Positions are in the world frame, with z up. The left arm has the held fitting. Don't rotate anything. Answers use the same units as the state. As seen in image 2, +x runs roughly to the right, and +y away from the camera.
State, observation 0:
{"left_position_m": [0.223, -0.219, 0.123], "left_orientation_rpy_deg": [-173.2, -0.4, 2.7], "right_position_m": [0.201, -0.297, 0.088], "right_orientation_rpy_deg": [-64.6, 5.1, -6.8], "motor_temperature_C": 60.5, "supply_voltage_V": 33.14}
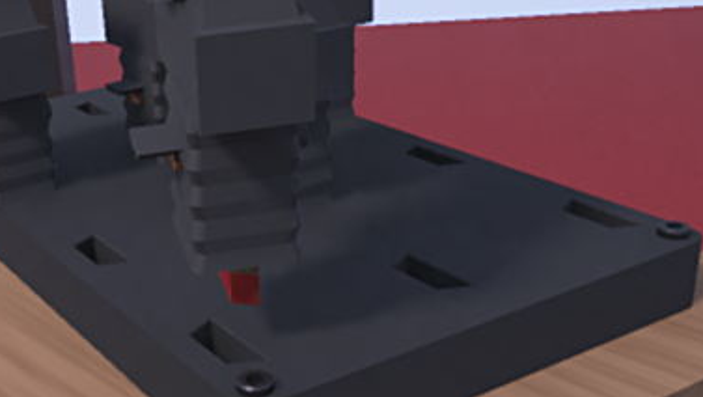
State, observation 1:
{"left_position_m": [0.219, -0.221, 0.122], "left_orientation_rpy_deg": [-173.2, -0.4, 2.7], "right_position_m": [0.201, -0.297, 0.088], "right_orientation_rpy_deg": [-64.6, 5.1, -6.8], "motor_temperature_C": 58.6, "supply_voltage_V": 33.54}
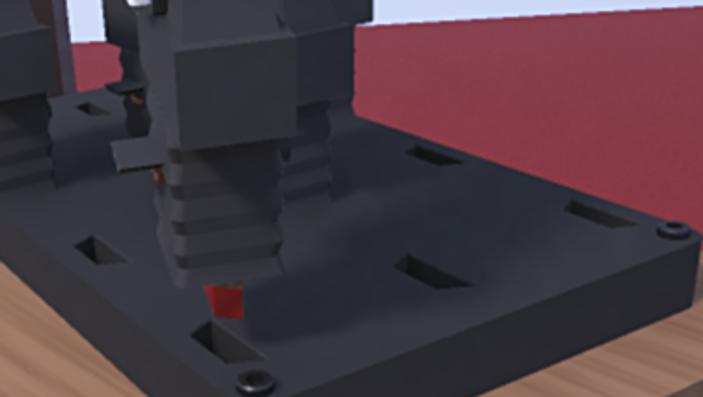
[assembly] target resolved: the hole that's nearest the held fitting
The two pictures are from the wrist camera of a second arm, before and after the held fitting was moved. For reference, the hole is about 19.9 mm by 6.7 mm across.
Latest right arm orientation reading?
[-64.6, 5.1, -6.8]
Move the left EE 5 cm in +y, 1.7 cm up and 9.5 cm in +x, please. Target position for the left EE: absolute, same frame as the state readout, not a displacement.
[0.314, -0.171, 0.139]
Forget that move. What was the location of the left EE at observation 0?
[0.223, -0.219, 0.123]
